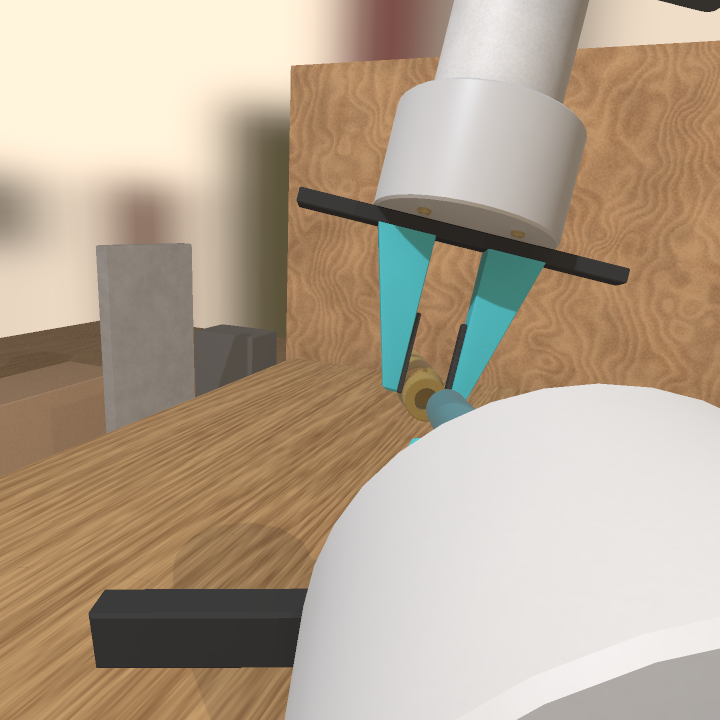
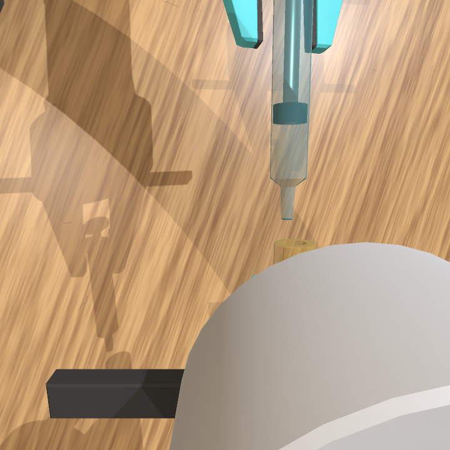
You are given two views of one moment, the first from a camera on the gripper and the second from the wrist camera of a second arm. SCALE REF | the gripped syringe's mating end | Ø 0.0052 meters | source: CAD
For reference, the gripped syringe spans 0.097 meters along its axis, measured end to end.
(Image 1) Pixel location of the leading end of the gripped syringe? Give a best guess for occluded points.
[441, 401]
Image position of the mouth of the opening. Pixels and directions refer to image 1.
[426, 400]
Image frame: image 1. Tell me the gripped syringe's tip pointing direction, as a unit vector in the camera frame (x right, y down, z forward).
[0.02, -0.10, 0.99]
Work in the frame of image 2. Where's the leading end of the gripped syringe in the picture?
[286, 219]
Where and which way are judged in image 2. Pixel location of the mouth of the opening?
[294, 242]
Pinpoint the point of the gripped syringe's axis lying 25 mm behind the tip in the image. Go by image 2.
[289, 149]
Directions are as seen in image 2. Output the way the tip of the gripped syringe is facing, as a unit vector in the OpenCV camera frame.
[0.00, 0.99, 0.16]
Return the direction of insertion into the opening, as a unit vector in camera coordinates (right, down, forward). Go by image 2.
[0.00, 0.99, 0.16]
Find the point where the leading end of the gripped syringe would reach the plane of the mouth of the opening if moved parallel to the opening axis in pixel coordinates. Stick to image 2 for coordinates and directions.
[286, 243]
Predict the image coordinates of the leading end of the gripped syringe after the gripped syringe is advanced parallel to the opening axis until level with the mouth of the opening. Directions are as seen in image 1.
[437, 397]
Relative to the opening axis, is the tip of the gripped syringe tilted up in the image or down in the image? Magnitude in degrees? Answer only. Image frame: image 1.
0°
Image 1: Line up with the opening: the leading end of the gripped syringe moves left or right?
left
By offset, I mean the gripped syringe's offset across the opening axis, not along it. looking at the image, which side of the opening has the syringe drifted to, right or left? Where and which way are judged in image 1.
right
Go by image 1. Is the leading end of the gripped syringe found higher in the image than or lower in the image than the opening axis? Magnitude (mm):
1.1 mm higher
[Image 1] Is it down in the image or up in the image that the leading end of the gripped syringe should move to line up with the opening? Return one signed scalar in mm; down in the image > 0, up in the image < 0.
+1.1
